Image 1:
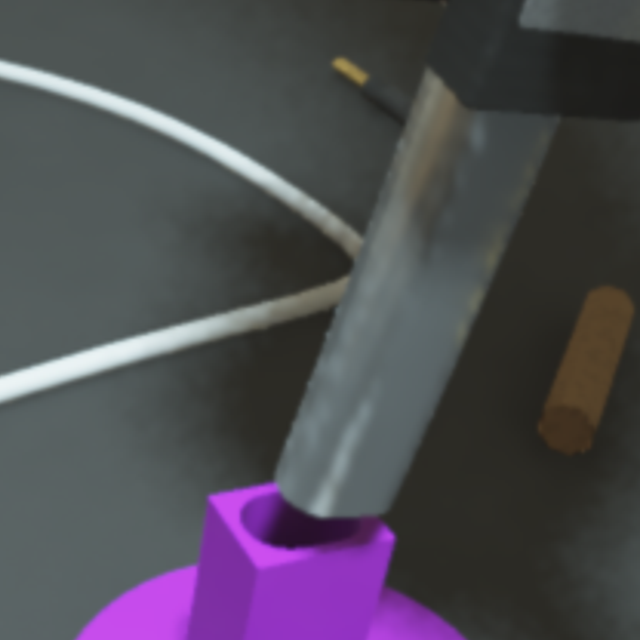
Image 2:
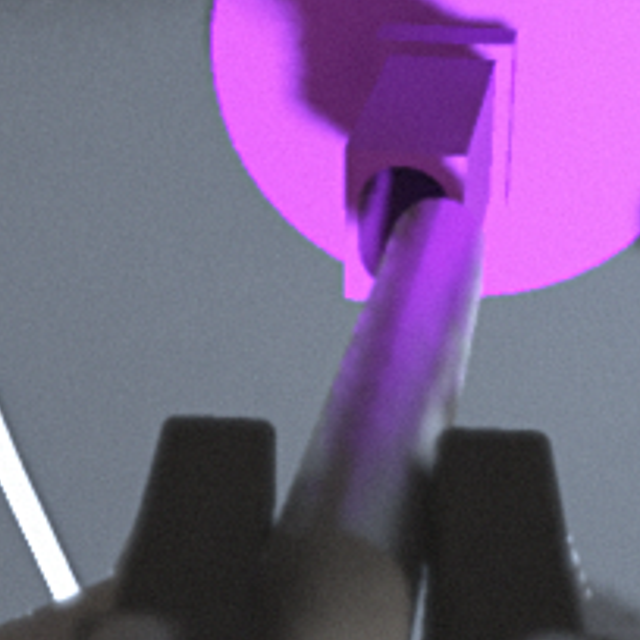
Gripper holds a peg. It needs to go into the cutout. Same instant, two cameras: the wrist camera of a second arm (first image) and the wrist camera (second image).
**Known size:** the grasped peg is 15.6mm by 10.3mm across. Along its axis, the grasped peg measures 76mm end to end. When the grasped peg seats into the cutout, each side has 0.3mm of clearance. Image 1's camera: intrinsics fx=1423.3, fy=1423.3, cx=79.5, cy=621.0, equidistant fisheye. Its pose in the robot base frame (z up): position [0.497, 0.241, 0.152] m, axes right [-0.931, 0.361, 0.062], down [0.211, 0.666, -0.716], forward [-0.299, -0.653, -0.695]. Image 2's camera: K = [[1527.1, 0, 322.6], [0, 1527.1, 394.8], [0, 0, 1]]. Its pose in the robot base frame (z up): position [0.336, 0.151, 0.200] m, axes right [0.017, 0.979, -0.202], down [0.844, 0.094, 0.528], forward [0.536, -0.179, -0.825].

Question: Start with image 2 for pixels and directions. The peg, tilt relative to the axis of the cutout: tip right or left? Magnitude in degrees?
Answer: 0 degrees
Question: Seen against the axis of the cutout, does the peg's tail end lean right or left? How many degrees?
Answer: 0 degrees
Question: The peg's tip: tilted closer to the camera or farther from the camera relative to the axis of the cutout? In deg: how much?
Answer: 9 degrees farther
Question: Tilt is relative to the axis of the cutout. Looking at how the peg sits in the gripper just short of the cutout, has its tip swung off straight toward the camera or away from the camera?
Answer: Its tip has swung 9° away from the camera.
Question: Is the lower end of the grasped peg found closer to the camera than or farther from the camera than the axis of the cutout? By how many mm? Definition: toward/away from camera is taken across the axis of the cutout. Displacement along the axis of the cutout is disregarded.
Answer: 2 mm closer
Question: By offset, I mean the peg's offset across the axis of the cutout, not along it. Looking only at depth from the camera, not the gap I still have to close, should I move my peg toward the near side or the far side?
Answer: Toward the far side.
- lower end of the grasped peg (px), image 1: [334, 488]
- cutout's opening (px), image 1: [301, 517]
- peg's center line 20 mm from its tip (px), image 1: [392, 350]
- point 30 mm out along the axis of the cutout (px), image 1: [343, 313]
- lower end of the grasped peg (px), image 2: [436, 266]
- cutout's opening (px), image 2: [403, 230]
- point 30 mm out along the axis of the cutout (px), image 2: [356, 361]
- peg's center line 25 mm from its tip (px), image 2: [412, 349]
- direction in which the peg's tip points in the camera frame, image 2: [0.16, -0.40, 0.90]
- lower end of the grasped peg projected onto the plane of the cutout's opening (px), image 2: [447, 232]
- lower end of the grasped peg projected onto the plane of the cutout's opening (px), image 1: [322, 542]
